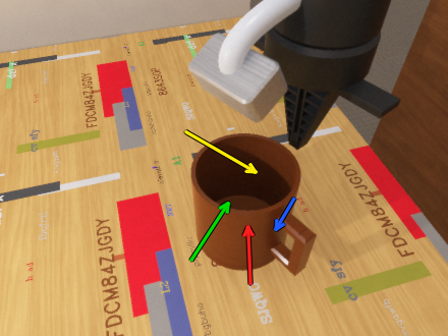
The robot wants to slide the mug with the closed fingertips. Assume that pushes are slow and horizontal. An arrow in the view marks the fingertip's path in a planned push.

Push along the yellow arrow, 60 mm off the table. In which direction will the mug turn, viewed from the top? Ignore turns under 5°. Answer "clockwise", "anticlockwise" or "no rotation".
clockwise

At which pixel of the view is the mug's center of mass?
(247, 212)

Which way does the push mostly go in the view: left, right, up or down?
right

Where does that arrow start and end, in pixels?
From (186, 132) to (255, 171)
